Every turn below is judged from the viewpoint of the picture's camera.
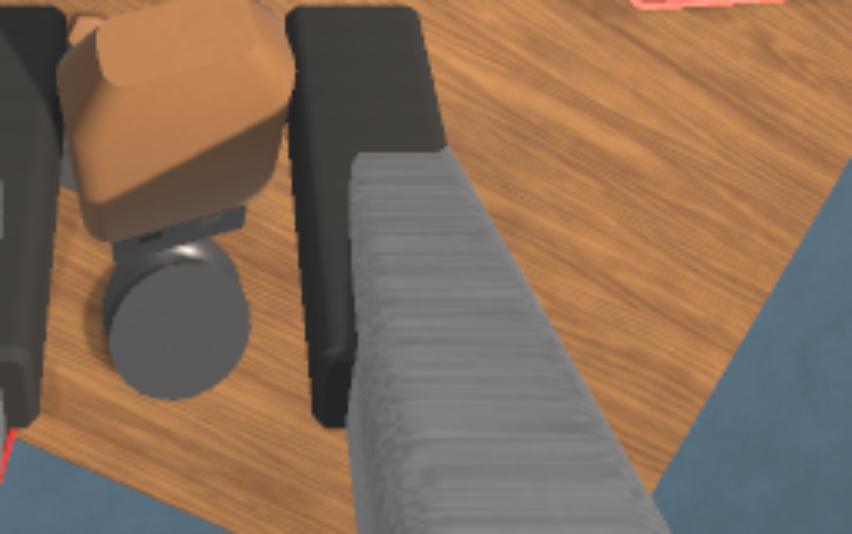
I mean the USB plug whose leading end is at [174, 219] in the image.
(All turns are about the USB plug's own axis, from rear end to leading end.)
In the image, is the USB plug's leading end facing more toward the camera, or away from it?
Away

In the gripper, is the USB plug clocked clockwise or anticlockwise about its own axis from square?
Anticlockwise

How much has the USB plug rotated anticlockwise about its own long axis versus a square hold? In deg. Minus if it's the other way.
+14.6
